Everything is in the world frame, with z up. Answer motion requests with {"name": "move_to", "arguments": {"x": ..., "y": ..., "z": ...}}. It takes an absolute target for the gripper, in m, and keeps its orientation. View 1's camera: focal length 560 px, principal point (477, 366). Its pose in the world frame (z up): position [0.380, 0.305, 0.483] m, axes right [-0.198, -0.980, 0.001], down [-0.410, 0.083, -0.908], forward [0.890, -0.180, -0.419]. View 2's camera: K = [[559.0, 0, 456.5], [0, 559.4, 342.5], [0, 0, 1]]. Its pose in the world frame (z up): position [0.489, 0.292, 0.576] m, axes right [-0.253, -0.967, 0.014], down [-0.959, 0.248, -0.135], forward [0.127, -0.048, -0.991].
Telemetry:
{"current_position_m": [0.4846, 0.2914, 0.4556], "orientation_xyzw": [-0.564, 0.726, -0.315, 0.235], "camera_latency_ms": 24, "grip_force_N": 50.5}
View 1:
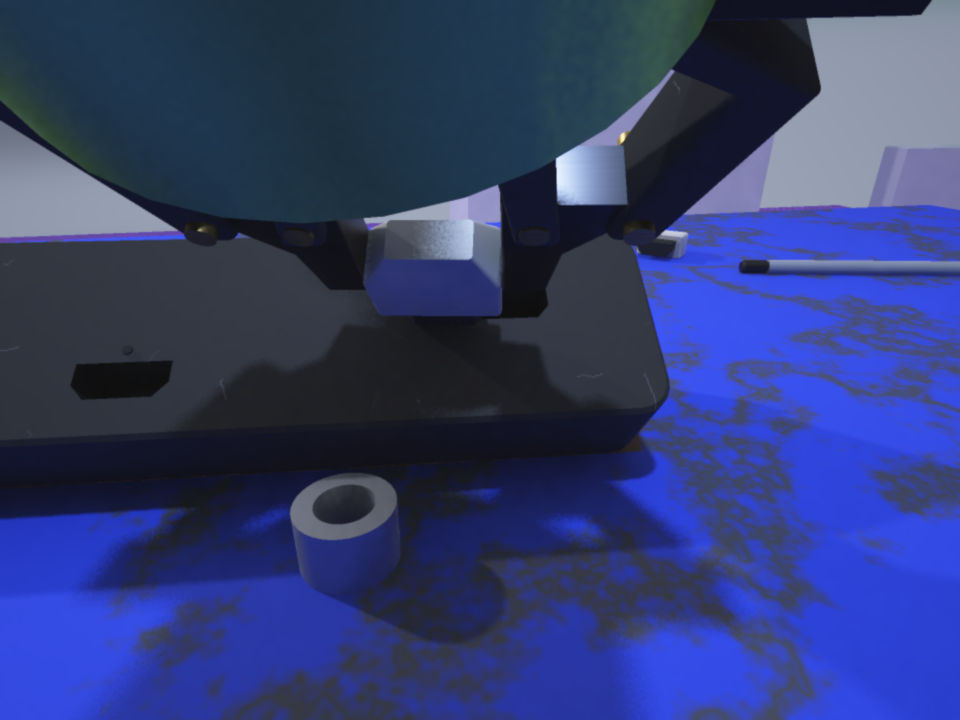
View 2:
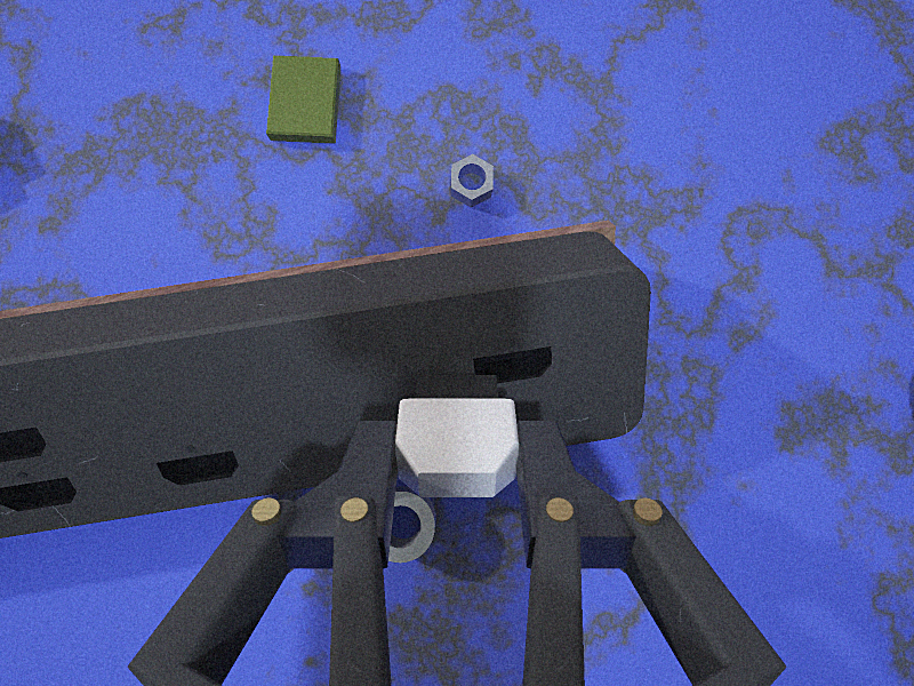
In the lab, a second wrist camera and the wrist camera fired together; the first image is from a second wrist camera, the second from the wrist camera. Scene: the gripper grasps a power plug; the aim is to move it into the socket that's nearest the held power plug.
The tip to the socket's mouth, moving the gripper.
{"name": "move_to", "arguments": {"x": 0.4857, "y": 0.2772, "z": 0.4557}}

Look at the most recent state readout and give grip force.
50.5 N
